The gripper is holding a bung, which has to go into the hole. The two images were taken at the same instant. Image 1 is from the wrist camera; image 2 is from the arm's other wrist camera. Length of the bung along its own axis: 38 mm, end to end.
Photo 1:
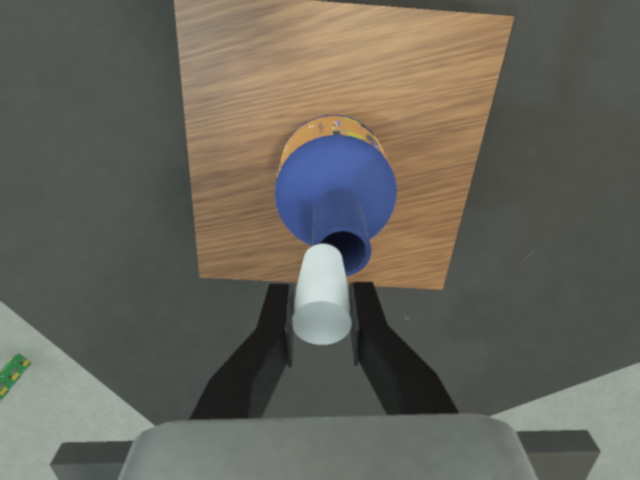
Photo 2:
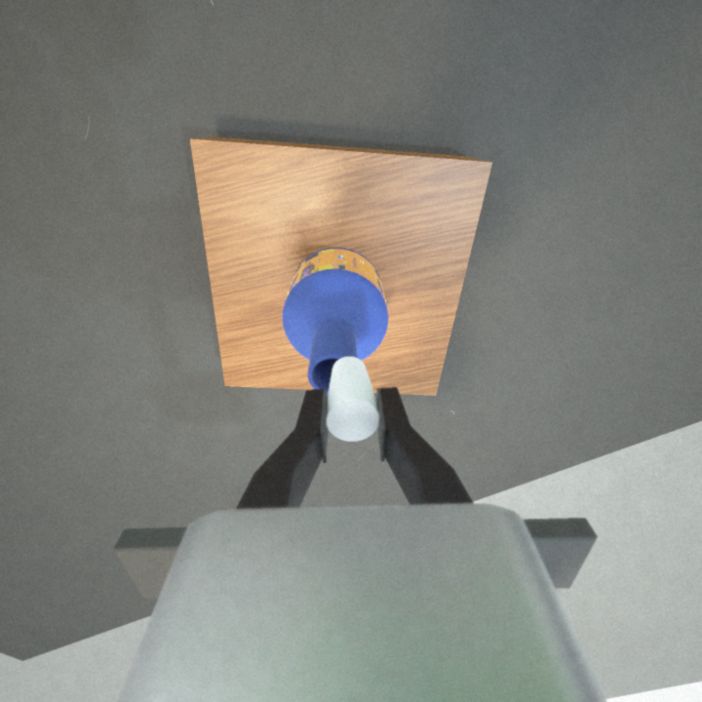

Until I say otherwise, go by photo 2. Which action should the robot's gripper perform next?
Swing the bung's rear end 4° further from the camera, pivoting on its tip. Shift the bung 8 mm to the left and 3 mm further from the camera. Then slide it straight in.
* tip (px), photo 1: (322, 259)
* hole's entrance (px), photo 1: (342, 252)
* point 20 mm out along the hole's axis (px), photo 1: (345, 279)
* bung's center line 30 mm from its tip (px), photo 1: (321, 308)
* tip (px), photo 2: (349, 371)
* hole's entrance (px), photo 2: (332, 375)
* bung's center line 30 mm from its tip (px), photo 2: (352, 408)
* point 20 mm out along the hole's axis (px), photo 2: (331, 402)
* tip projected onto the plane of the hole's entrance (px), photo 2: (349, 370)
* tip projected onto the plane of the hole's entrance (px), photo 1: (322, 259)

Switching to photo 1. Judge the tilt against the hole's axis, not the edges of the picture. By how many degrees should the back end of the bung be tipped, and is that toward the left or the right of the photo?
2°, toward the right.

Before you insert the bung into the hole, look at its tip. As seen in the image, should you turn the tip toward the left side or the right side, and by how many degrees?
The left side, 2 degrees
